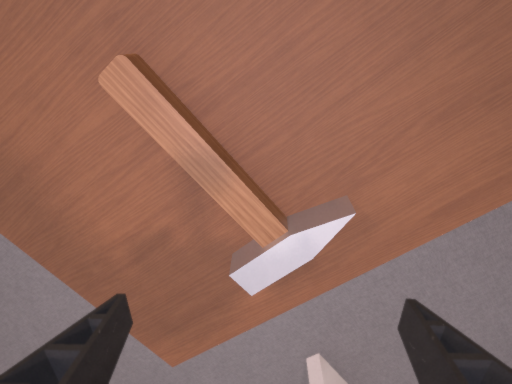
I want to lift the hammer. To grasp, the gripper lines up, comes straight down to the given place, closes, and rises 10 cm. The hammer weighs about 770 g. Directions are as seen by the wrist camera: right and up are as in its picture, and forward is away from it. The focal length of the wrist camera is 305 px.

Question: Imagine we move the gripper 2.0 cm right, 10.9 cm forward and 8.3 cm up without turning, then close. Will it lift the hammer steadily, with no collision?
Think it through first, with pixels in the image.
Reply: Open fingertips: (217, 140) and (357, 140)
Their height above the table: 2.0 cm
Way in: a finger hits the hammer at (213, 151).
Answer: No
